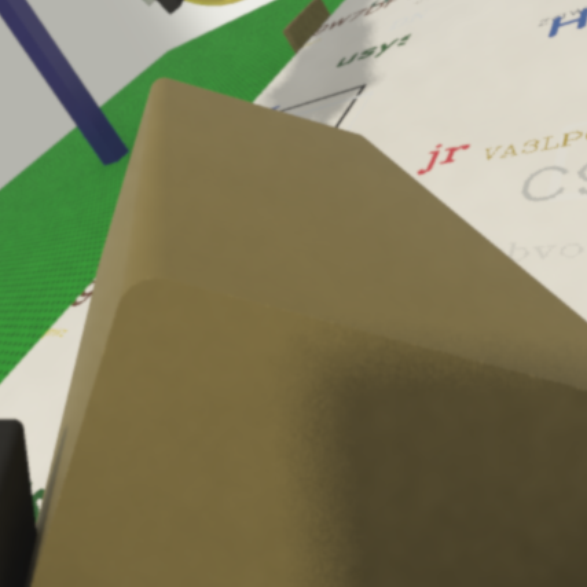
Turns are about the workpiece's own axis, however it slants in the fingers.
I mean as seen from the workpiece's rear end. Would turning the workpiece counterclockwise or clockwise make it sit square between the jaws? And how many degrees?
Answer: counterclockwise, 17 deg

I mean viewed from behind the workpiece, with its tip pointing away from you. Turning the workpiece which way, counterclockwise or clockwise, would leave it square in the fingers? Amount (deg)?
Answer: counterclockwise, 17 deg
